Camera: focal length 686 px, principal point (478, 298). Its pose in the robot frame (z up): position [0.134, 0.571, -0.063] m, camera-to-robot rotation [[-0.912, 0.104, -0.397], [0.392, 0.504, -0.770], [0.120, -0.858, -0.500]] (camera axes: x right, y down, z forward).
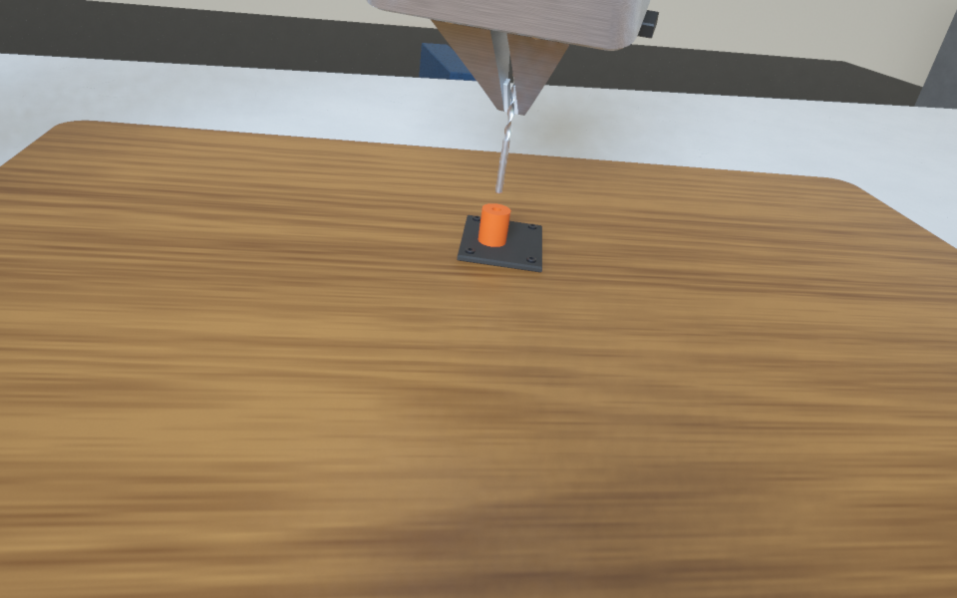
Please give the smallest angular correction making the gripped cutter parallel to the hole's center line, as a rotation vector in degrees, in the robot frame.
[0, 0, 0]
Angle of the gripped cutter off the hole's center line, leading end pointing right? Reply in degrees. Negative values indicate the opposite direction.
0
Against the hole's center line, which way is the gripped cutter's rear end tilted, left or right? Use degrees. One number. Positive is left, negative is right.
0
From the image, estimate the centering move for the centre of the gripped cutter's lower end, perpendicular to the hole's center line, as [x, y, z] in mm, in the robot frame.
[0.1, 0.5, 0.0]
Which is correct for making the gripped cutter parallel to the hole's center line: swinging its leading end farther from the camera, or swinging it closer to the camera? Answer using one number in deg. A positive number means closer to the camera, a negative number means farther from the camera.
0
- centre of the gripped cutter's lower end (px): (498, 192)
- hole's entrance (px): (496, 209)
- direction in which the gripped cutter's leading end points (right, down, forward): [-0.13, 0.86, 0.50]
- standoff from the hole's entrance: 8.5 mm
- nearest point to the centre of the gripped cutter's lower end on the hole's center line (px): (498, 192)
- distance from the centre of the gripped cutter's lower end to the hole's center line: 0.5 mm
